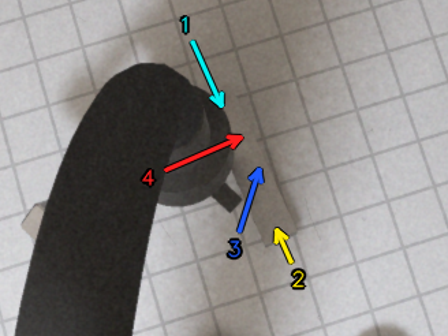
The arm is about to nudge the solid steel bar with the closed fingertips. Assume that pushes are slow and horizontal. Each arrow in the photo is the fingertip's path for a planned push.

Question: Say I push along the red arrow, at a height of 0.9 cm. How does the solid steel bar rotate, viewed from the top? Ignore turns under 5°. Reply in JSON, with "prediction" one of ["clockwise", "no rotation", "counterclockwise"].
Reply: {"prediction": "clockwise"}
